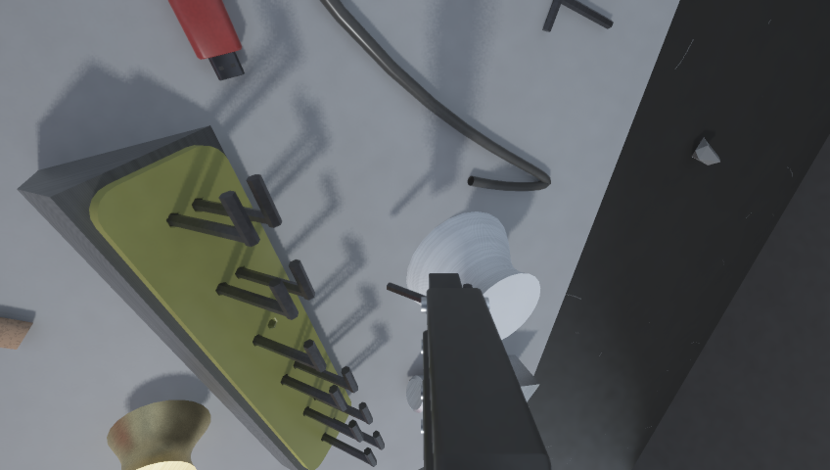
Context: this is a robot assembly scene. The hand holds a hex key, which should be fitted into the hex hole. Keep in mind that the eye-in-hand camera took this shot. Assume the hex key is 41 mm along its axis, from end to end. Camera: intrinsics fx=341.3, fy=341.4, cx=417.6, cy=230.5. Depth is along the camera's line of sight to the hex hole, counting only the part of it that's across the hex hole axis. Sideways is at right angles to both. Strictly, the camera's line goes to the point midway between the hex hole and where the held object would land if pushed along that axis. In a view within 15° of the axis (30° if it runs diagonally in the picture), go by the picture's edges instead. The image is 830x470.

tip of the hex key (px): (388, 285)
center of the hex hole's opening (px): (272, 323)
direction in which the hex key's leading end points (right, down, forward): [-0.84, -0.23, 0.49]
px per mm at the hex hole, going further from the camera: 1.6
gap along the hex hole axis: 40.6 mm
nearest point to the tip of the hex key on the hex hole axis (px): (347, 350)
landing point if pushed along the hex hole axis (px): (319, 268)
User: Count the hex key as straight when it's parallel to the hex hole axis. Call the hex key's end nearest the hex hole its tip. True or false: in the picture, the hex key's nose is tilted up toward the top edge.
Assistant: True
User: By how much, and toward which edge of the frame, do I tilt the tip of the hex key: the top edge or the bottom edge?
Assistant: 6° toward the bottom edge
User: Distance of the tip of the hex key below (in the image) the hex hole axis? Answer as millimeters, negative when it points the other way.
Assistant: -30.3
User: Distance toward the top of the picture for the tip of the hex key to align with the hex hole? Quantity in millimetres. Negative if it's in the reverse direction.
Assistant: -30.3
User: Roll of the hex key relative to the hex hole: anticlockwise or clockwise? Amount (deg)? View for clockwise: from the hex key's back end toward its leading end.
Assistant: Hard to tell from this view: somewhere between 25° clockwise and 11° anticlockwise. I'd look again from closer, or from another side.
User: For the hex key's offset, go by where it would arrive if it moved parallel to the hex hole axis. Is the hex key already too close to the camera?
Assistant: No
